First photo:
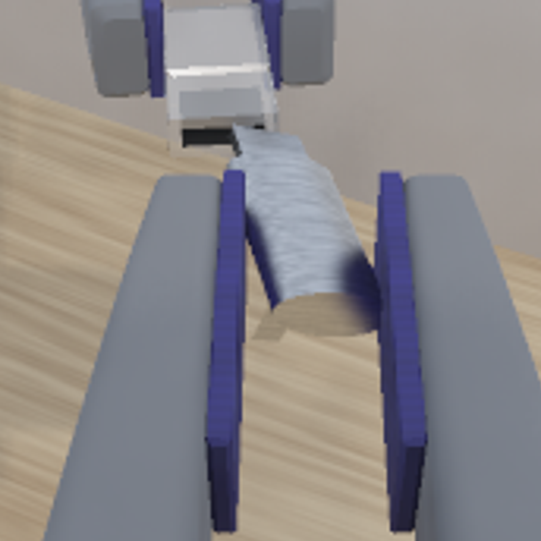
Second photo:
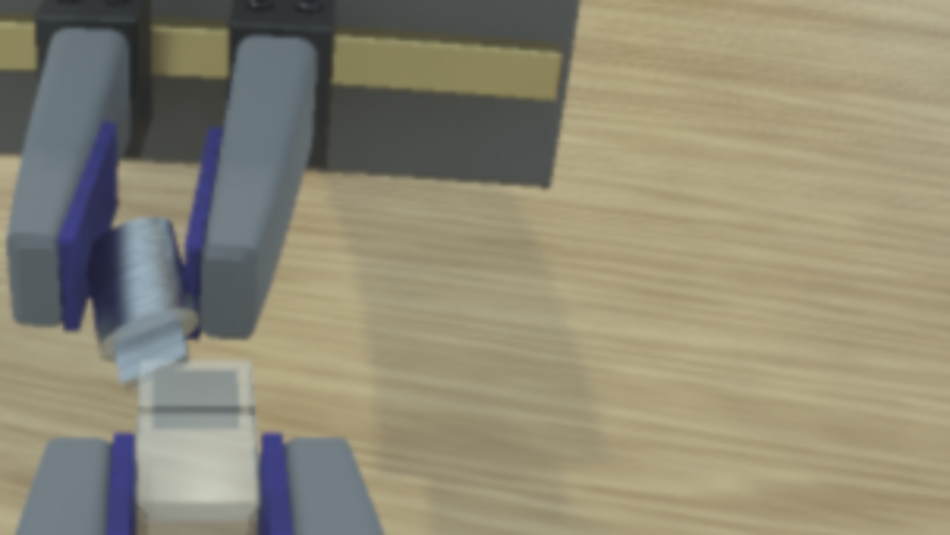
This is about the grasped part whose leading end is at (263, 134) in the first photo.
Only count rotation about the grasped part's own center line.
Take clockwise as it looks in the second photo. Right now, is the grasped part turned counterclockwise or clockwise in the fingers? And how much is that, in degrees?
22° counterclockwise

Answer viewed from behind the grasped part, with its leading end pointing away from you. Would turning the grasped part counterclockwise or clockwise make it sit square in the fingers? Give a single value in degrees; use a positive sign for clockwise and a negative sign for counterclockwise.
-22

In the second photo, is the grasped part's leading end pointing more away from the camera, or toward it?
toward

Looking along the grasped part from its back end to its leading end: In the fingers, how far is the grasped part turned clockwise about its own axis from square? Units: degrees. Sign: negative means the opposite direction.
22
